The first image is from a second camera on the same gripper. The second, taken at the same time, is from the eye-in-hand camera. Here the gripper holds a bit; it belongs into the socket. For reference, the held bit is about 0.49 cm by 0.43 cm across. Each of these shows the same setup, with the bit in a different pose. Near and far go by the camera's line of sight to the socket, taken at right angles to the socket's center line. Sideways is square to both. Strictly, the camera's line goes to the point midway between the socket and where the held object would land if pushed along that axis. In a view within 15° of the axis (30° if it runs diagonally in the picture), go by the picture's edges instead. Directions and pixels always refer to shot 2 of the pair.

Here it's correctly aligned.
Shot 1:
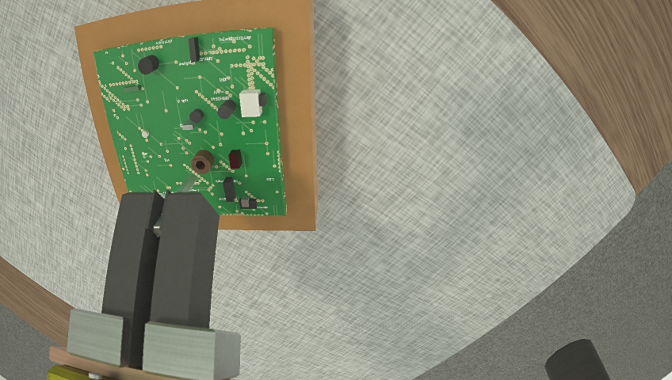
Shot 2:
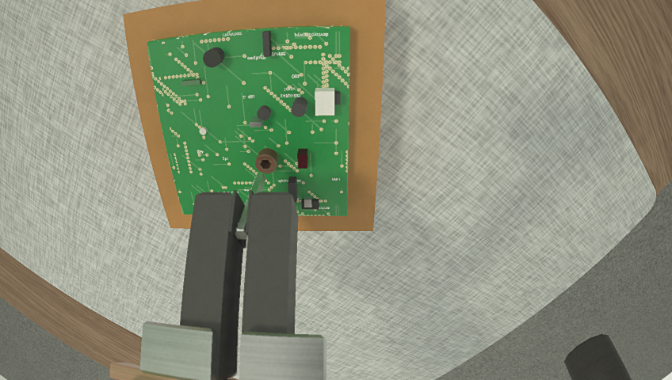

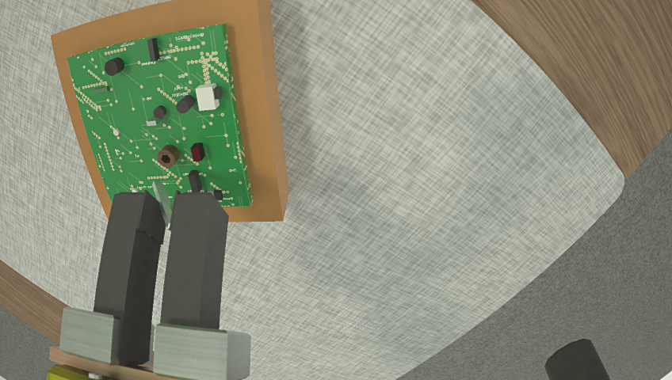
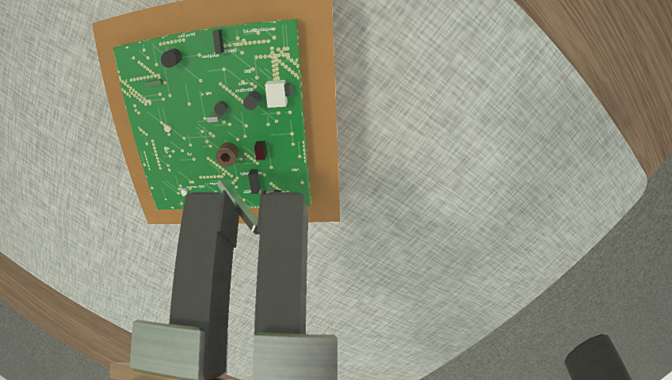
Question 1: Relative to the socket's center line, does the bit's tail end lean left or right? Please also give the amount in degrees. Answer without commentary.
right, 28°

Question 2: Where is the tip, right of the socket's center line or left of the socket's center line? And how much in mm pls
right, 4.3 mm

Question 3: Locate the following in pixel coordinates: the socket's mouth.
(225, 157)

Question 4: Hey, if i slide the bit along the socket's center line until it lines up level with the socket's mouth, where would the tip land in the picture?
(233, 161)

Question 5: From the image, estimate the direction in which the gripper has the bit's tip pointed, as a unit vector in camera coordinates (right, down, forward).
[-0.57, -0.43, 0.70]

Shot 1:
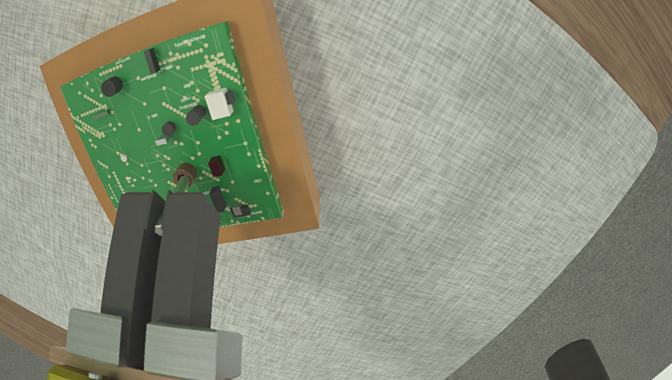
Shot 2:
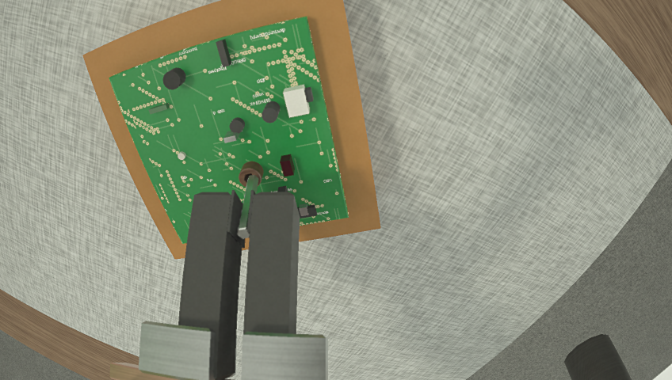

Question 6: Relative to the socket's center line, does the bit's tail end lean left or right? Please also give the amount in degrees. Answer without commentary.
right, 4°

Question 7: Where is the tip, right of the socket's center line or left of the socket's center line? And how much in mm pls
right, 1.4 mm

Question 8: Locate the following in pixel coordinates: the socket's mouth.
(249, 178)

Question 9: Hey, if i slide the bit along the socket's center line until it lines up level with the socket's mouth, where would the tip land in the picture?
(253, 178)

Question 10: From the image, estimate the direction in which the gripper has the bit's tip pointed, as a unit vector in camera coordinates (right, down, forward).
[-0.12, -0.50, 0.86]

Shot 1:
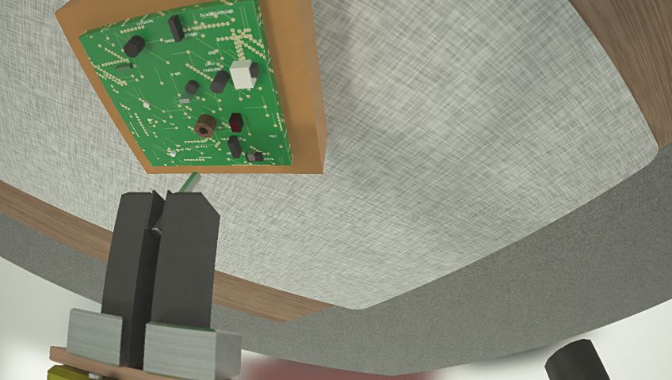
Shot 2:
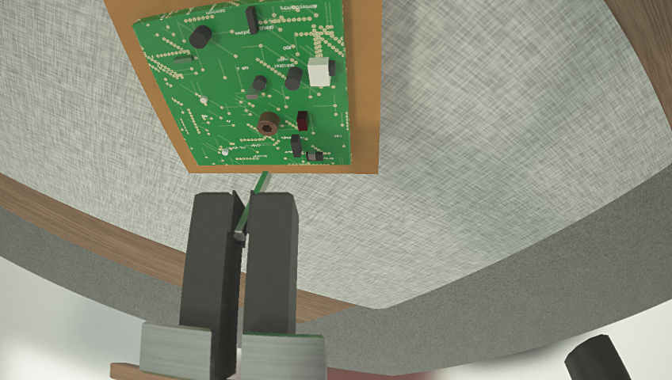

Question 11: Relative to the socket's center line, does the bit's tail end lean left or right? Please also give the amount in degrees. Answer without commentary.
left, 7°

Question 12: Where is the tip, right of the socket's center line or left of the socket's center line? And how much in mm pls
right, 5.1 mm

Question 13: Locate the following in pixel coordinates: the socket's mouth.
(266, 129)

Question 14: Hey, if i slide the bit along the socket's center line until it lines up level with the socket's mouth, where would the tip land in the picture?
(277, 132)

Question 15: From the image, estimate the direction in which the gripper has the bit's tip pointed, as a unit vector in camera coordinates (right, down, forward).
[0.09, -0.57, 0.82]

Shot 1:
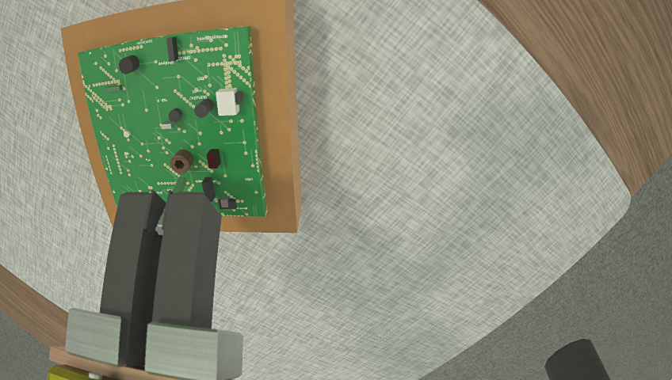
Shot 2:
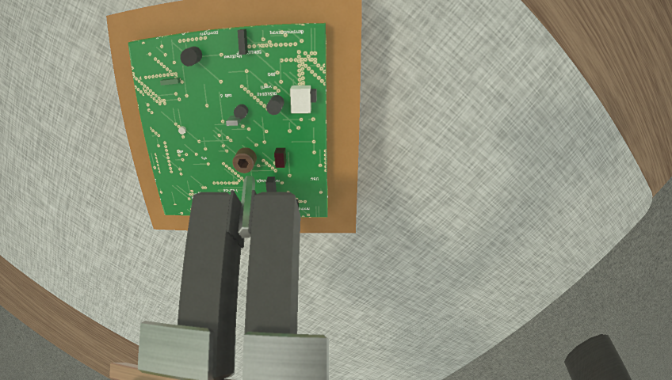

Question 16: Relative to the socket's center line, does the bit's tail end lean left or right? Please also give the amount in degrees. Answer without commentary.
right, 8°

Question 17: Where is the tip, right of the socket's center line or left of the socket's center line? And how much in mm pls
right, 5.7 mm

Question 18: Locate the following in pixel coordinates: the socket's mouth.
(242, 163)

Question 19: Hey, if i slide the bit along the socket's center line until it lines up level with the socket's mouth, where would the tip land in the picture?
(254, 169)

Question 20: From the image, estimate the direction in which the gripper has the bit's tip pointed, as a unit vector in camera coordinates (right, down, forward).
[-0.17, -0.49, 0.85]
